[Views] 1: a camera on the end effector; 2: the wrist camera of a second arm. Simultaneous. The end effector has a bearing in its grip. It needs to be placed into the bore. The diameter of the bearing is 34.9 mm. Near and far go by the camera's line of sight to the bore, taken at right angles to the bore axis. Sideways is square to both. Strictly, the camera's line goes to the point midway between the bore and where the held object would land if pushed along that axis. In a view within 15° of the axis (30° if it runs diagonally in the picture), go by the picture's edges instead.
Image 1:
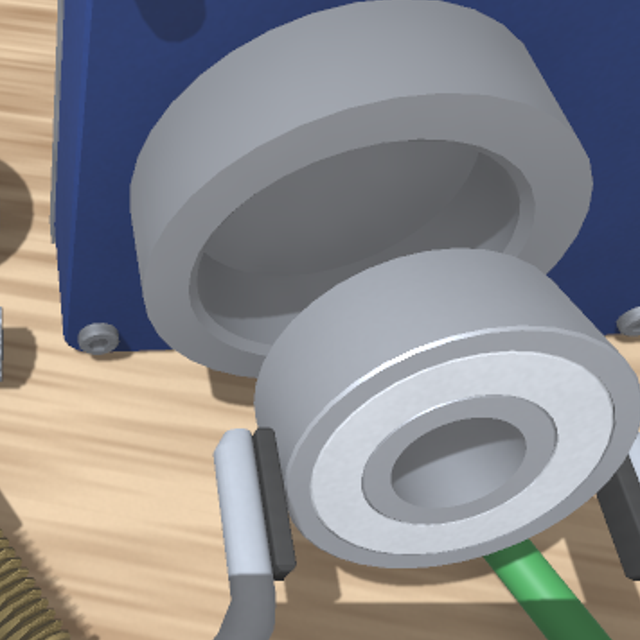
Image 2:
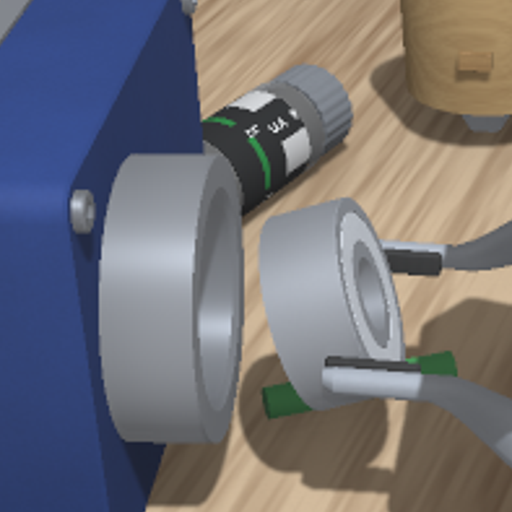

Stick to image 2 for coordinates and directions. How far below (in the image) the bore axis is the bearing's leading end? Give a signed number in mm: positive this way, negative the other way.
2.1

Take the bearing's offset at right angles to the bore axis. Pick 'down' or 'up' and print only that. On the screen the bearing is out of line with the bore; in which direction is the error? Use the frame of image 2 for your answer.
down

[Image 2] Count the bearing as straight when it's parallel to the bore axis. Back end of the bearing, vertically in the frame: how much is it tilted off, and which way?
14°, up

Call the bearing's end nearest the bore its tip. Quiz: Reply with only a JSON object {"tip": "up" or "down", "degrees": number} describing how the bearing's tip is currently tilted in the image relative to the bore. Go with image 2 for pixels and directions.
{"tip": "down", "degrees": 14}

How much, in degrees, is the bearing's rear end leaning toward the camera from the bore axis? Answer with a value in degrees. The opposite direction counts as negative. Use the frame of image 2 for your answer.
10

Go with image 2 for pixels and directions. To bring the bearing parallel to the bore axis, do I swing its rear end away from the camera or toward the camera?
away

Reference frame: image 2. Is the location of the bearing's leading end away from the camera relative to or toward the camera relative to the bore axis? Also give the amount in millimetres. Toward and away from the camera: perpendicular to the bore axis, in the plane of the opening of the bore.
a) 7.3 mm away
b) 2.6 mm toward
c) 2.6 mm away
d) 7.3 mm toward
a

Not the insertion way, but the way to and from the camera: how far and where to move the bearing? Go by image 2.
7.3 mm closer to the camera
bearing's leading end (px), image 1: (407, 380)
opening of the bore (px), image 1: (353, 267)
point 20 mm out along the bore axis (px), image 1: (401, 414)
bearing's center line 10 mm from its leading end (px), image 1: (443, 440)
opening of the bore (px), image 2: (220, 299)
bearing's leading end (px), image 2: (298, 312)
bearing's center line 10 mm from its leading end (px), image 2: (352, 299)
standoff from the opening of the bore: 12.4 mm
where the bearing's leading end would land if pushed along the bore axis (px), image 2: (227, 311)
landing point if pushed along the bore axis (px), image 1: (378, 295)

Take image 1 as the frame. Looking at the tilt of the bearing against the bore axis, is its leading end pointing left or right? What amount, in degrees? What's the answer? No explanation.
left, 8°

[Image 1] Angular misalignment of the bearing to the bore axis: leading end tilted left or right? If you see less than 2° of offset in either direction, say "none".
left
